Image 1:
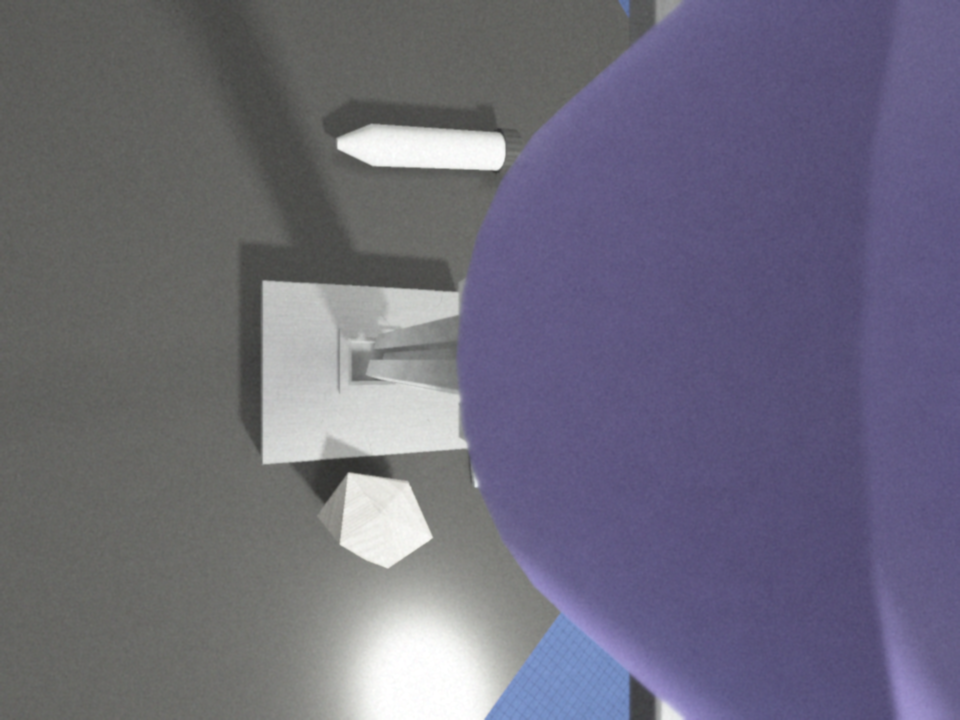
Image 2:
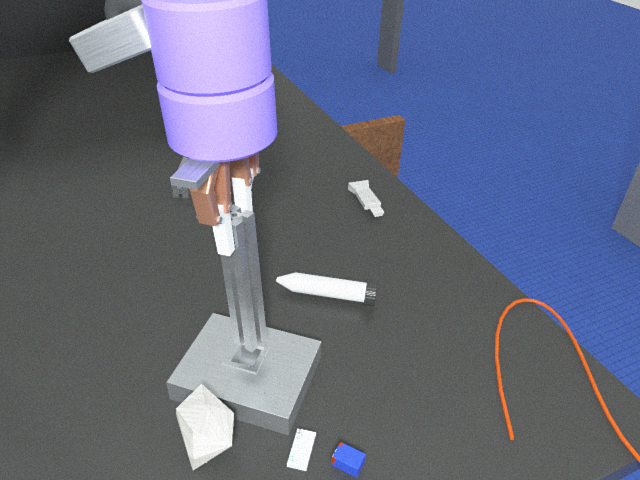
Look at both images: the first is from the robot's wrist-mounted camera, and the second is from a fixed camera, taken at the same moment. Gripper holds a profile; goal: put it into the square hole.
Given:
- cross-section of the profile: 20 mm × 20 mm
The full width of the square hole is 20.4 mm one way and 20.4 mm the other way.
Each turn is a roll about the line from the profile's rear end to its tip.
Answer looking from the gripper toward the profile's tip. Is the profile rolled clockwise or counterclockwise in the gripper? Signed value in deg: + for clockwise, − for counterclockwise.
+17

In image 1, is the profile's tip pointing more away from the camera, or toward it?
away

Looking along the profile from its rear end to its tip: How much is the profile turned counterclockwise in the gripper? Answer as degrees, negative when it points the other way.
-17
